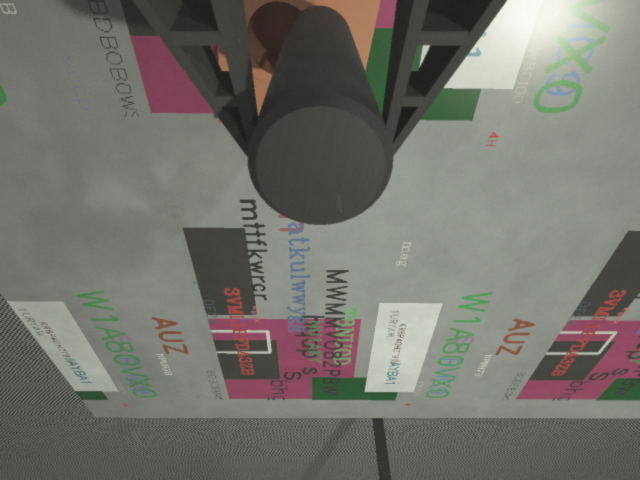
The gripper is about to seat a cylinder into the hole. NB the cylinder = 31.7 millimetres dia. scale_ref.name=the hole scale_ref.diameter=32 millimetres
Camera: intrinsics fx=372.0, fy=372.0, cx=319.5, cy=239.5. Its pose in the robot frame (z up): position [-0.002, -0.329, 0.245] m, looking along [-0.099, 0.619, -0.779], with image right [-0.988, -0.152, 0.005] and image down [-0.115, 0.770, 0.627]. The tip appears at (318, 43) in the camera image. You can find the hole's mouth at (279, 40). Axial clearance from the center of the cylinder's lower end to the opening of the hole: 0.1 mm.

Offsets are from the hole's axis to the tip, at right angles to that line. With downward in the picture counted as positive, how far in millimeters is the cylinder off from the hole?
+1.2 mm

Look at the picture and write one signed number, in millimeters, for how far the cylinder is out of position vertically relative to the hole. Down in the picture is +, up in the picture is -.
+1.2 mm

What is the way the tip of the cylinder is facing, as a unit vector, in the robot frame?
[0.00, 0.00, -1.00]

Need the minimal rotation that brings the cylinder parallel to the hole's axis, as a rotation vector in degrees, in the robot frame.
[0, 0, 0]

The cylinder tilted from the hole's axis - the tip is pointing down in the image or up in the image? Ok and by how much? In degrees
0°

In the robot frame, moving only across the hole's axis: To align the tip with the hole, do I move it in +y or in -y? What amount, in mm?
+y, 1.6 mm

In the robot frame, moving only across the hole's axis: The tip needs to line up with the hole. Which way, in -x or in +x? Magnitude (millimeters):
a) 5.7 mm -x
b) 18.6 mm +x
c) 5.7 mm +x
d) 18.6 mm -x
b

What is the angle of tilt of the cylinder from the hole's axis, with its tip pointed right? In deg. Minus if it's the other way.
0
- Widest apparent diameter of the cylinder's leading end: 64 px
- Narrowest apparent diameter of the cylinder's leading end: 57 px
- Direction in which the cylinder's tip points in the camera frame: [-0.01, -0.63, 0.78]
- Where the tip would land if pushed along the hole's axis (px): (318, 43)
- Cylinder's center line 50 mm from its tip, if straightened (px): (319, 72)
